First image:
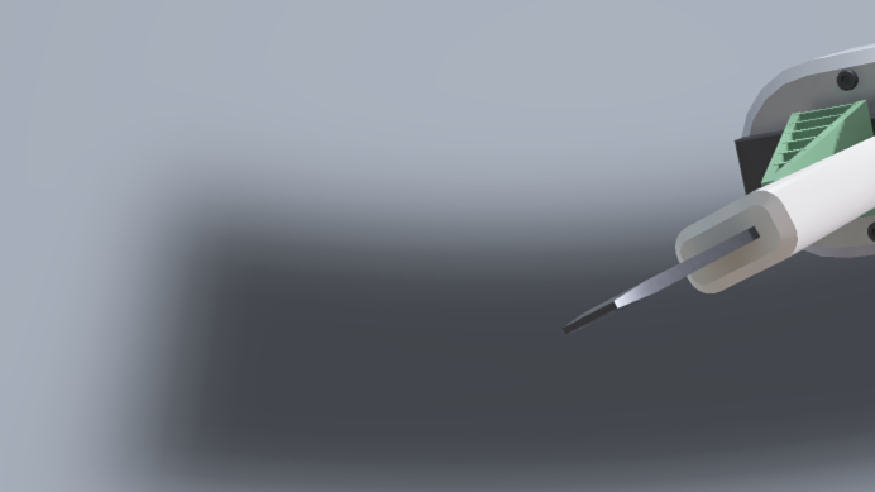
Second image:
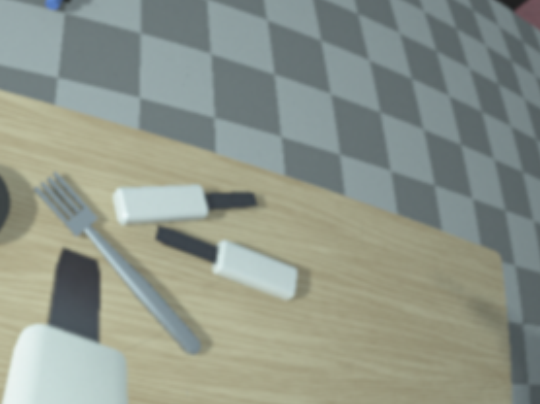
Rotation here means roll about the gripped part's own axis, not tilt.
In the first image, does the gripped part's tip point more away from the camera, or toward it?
toward
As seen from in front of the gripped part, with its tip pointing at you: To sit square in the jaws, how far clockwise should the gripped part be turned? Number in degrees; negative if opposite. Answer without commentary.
18
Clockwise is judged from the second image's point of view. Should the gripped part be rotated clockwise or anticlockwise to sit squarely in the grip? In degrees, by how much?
anticlockwise, 18°
